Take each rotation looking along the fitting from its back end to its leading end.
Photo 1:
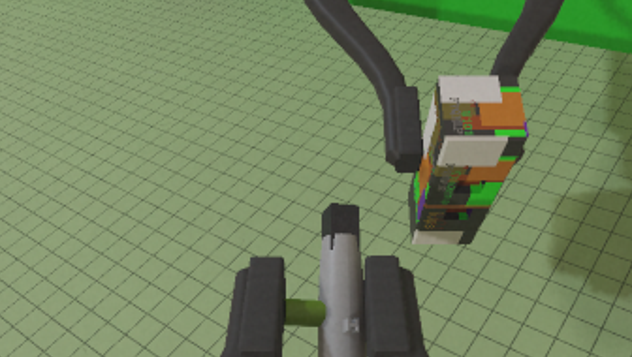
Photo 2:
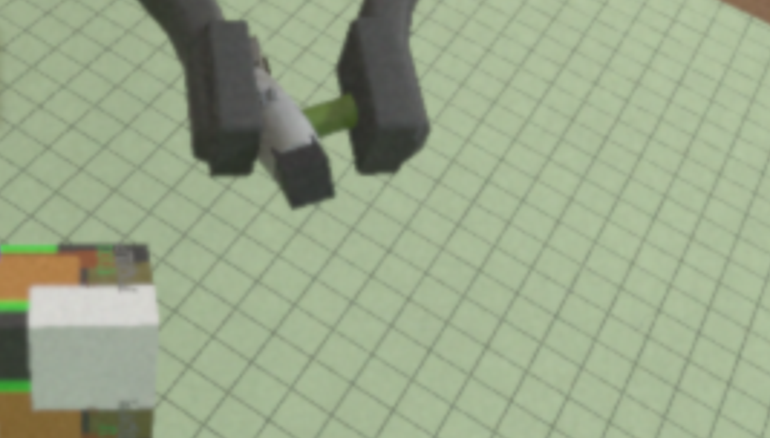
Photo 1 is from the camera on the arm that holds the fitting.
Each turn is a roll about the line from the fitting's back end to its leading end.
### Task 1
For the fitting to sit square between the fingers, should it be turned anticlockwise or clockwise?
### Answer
Anticlockwise
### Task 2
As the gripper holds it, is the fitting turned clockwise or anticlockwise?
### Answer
Clockwise
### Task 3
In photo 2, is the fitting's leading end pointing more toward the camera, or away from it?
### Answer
Toward
